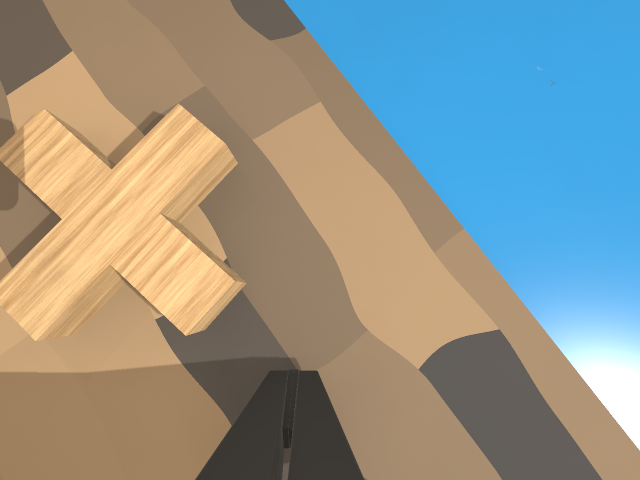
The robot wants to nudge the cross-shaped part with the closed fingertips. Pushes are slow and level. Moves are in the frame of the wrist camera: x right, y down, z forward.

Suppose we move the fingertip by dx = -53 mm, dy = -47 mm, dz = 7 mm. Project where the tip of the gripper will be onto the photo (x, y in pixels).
(165, 255)

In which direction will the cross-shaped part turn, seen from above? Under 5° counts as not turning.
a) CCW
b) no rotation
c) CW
b
